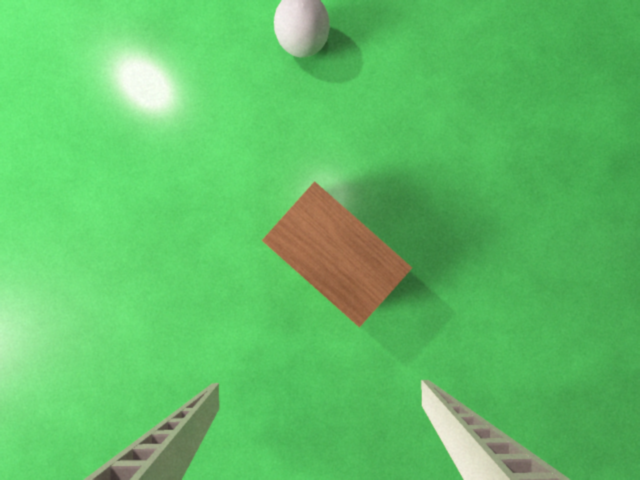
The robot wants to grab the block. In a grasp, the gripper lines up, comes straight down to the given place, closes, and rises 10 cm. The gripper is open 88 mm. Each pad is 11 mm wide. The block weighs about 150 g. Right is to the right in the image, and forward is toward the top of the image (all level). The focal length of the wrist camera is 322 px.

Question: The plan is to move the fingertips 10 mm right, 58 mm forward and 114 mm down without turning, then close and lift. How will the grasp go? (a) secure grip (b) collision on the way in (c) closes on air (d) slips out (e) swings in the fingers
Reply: b

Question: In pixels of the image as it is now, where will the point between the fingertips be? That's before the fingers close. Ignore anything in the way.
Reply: (332, 253)

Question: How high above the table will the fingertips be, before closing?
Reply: 24 mm
